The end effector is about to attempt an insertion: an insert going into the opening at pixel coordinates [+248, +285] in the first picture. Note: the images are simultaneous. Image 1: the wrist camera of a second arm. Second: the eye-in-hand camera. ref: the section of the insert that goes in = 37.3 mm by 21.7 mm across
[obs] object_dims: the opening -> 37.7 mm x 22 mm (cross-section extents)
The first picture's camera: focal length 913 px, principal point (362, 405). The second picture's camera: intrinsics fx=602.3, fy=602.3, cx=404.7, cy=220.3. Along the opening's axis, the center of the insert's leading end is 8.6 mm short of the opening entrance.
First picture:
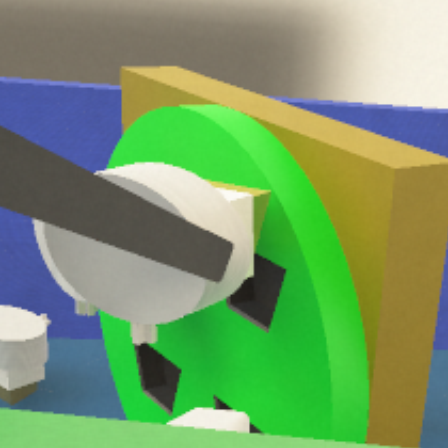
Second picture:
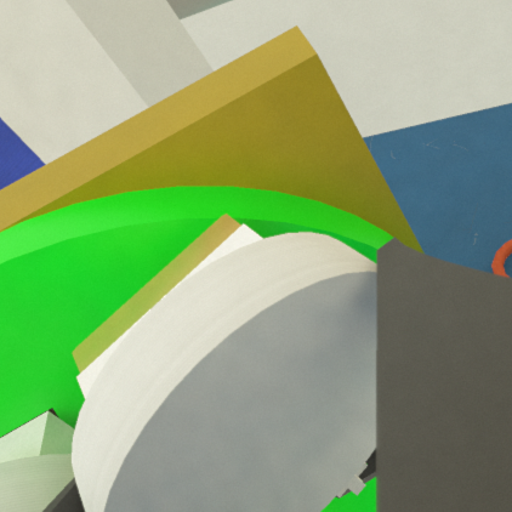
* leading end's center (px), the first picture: (223, 217)
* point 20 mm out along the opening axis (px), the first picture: (193, 295)
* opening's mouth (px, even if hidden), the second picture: (248, 342)
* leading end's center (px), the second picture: (186, 309)
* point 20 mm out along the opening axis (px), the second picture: (259, 405)
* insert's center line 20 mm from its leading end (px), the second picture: (223, 355)
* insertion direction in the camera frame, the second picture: [-0.32, -0.51, 0.80]
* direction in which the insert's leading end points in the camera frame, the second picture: [-0.60, -0.30, 0.74]
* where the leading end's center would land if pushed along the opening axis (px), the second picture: (185, 284)
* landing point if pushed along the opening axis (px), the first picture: (247, 214)

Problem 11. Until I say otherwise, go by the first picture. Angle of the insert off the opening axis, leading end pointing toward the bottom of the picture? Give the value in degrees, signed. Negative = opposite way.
-7

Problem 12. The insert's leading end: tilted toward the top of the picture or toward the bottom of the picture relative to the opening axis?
up

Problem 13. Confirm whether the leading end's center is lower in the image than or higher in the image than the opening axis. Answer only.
higher

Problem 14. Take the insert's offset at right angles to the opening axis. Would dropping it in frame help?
Yes

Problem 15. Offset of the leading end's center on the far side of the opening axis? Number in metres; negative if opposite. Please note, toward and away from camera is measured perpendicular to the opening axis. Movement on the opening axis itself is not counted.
-0.0071

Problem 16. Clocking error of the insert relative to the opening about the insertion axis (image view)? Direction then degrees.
CCW 4 deg

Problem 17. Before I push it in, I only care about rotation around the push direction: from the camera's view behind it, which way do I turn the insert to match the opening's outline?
Clockwise

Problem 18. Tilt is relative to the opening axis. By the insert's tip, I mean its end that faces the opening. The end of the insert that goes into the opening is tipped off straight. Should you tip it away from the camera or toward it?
toward

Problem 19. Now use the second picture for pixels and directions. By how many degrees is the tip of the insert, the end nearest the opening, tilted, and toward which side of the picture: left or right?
18° to the left

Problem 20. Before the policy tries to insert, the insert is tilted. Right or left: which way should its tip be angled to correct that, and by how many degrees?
Right, 18 degrees
